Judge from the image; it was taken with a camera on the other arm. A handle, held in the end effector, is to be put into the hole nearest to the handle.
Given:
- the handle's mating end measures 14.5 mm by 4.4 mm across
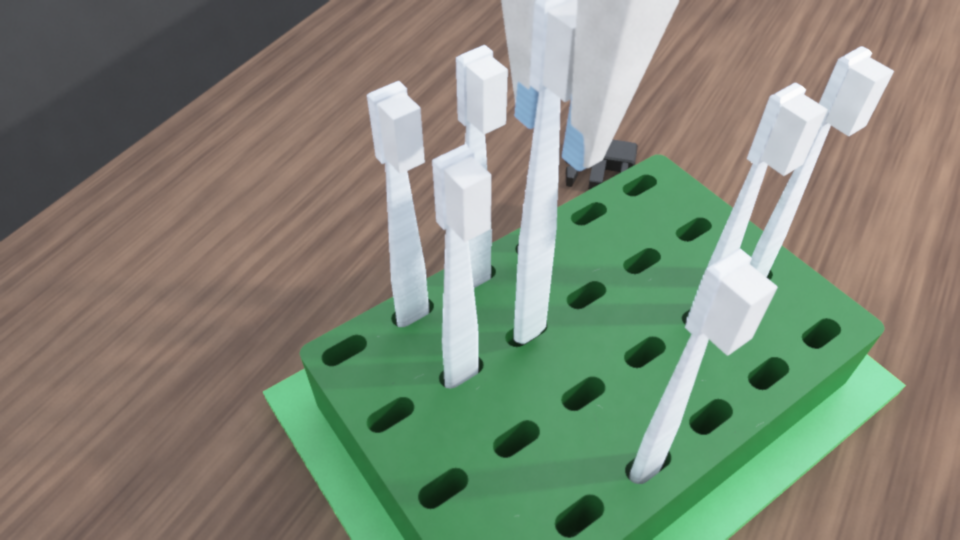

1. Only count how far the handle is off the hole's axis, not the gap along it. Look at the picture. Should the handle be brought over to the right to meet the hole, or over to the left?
left
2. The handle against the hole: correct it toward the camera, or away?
away
